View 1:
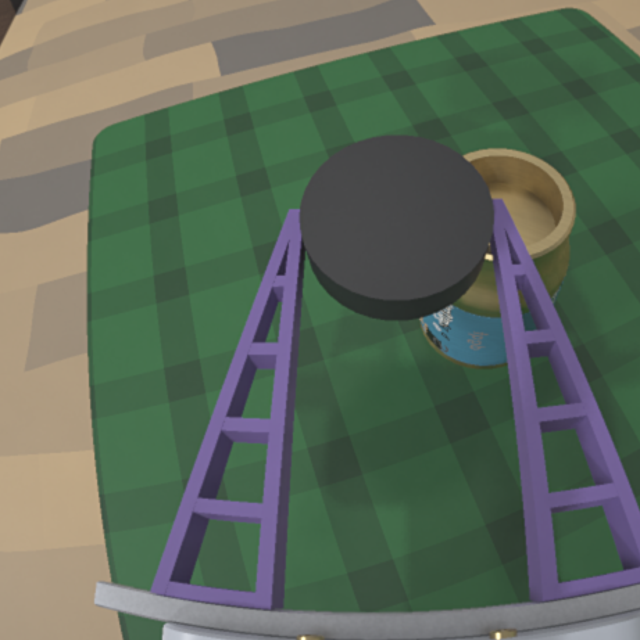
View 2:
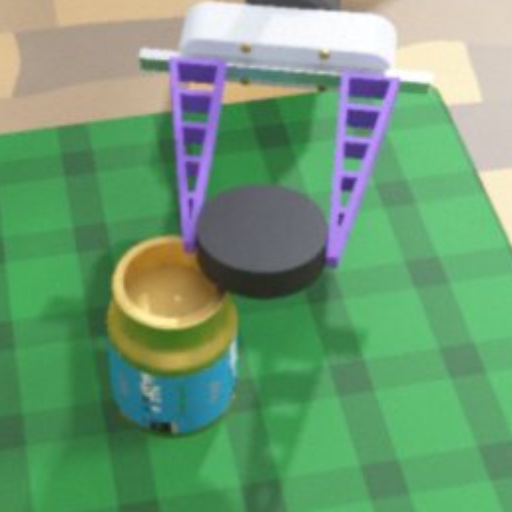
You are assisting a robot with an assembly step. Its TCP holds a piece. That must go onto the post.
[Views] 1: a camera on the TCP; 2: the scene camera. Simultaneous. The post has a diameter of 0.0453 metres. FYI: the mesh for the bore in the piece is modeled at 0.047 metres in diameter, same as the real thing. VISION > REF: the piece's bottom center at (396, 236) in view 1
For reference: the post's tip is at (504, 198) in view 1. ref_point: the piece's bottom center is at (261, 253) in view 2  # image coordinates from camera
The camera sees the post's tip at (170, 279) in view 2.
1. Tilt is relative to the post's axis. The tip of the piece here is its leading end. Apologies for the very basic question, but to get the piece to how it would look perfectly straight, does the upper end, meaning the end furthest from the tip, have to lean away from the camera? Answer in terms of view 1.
Yes
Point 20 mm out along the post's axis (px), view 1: (511, 151)
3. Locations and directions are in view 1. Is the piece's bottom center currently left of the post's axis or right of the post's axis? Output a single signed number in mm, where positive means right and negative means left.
-30.4
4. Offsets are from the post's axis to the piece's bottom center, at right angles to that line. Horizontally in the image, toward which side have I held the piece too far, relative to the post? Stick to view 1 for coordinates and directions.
The left.
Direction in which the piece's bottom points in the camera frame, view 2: [0.03, 0.81, 0.58]
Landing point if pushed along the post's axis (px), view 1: (397, 243)
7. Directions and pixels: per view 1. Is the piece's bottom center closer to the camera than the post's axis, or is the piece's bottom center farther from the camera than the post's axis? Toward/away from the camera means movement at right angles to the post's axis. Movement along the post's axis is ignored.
Closer
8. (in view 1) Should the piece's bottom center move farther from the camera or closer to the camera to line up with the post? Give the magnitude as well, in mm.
Farther, 19.9 mm
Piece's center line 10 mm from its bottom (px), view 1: (396, 218)
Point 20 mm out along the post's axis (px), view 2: (170, 245)
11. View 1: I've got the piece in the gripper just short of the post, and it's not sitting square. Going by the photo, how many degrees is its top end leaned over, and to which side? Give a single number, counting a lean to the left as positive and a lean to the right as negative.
-2.5°
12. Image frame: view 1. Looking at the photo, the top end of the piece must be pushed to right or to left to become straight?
left
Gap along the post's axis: 3.4 mm
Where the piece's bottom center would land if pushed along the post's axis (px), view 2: (261, 259)
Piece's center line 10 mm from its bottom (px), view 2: (261, 234)
